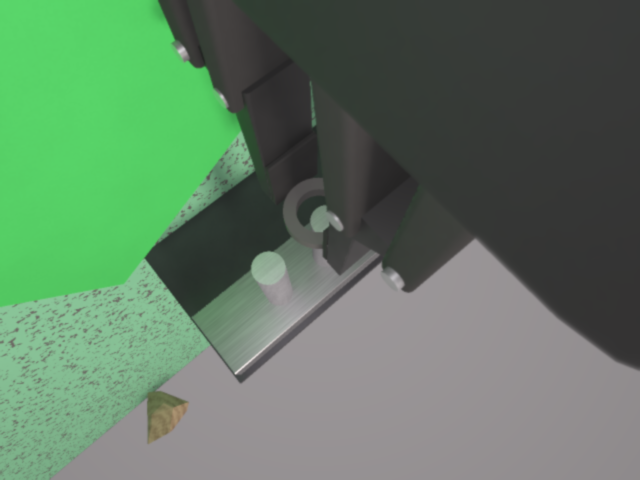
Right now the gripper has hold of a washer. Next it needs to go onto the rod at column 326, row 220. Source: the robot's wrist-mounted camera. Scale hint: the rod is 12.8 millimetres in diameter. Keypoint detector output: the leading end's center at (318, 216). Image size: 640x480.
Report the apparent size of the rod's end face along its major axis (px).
33 px
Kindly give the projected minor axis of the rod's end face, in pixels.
31 px
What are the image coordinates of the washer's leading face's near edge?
(318, 249)
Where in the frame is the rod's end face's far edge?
(327, 205)
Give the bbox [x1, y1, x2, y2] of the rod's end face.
[310, 205, 343, 236]
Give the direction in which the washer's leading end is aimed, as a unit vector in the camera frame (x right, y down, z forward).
[0.00, 0.31, 0.95]
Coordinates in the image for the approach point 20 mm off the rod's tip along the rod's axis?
(327, 200)
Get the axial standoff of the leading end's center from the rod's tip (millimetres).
31.2 mm
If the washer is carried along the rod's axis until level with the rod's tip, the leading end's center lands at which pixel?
(319, 245)
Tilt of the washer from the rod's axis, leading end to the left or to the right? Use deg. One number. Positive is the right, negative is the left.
0
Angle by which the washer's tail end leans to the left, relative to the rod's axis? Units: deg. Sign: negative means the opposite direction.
0
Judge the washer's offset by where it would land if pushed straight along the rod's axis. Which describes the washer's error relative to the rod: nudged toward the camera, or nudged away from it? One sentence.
It's nudged toward the camera.
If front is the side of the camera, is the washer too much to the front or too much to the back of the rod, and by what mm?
Too much to the front, 10.3 mm.
